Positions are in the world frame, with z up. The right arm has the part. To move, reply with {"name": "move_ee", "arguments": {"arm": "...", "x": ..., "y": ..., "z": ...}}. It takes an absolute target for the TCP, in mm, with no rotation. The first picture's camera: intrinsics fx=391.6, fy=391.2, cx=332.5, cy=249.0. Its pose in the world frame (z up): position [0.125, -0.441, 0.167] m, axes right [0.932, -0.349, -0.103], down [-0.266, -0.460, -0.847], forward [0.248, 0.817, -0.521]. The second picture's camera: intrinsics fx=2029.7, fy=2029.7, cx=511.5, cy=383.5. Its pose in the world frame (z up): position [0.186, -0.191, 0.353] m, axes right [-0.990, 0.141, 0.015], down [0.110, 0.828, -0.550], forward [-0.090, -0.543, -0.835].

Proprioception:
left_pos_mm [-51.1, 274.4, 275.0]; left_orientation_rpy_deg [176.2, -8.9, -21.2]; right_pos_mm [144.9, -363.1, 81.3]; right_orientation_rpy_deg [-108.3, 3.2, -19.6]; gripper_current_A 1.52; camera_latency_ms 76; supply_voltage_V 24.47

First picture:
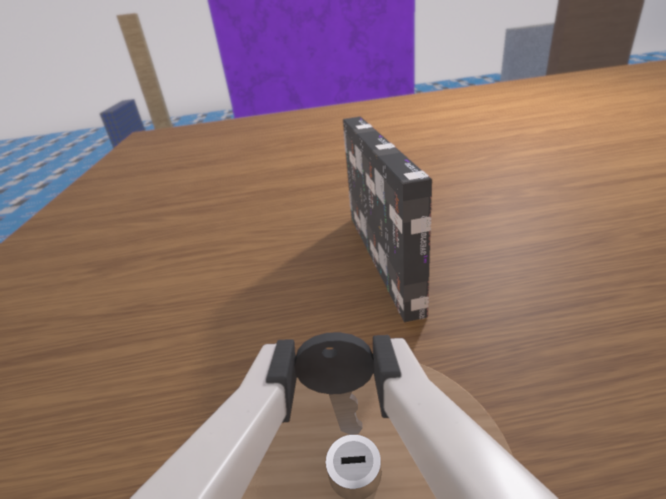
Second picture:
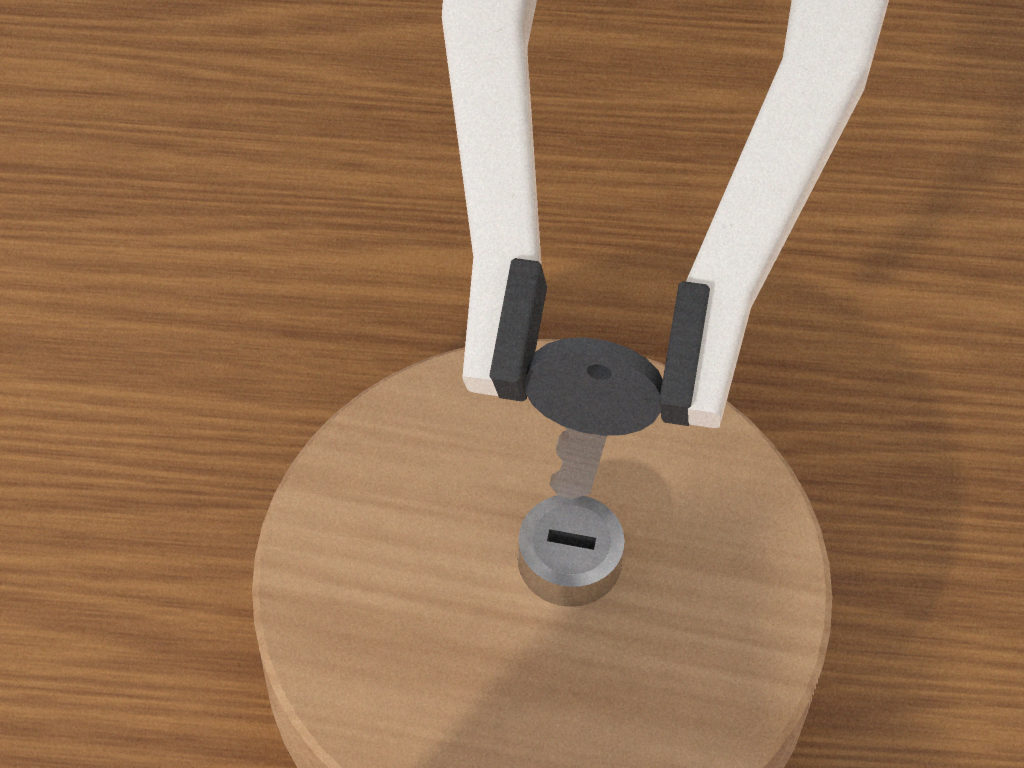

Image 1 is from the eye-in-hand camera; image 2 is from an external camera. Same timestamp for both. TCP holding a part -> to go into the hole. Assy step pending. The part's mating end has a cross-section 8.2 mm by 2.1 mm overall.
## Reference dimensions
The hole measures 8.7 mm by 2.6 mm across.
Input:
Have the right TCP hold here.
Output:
{"name": "move_ee", "arguments": {"arm": "right", "x": 144.9, "y": -363.1, "z": 81.3}}
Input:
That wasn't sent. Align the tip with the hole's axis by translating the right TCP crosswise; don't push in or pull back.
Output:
{"name": "move_ee", "arguments": {"arm": "right", "x": 143.3, "y": -362.5, "z": 81.3}}
